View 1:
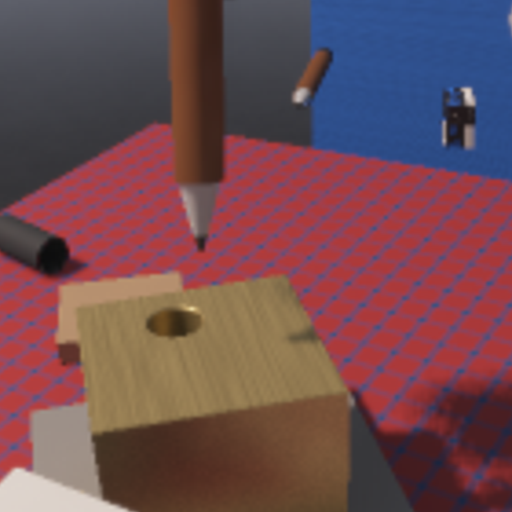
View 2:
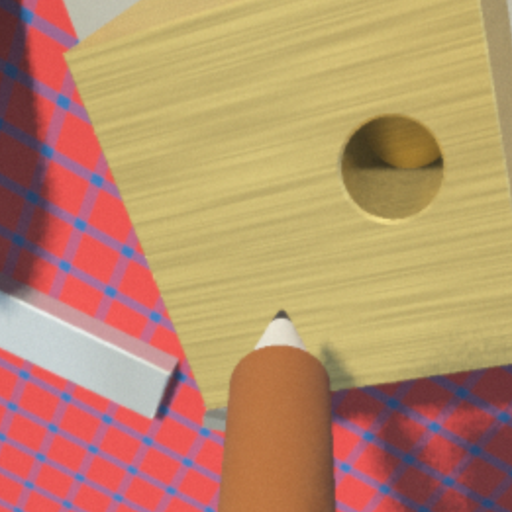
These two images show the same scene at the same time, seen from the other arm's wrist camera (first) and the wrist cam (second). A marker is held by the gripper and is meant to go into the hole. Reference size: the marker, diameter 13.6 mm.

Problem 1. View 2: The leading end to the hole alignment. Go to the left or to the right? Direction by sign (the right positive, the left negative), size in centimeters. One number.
0.73
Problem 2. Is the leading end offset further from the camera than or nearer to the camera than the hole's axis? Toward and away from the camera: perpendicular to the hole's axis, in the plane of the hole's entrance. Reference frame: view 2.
further
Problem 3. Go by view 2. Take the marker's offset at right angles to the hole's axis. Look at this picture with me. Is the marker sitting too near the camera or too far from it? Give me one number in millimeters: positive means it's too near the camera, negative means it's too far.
-14.7 mm
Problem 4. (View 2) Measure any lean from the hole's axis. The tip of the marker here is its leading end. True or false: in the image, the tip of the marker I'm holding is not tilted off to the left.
False
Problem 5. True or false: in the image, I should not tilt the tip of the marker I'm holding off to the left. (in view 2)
True
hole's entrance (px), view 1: (175, 321)
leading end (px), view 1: (201, 251)
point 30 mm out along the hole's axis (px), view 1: (166, 232)
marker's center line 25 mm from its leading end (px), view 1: (199, 160)
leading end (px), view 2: (281, 313)
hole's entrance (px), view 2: (391, 170)
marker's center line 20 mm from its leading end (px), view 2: (280, 388)
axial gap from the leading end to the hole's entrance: 2.98 cm
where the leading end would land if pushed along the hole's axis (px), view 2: (318, 232)
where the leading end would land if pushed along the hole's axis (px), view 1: (208, 342)
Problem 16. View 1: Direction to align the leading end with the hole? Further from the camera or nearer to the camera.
further
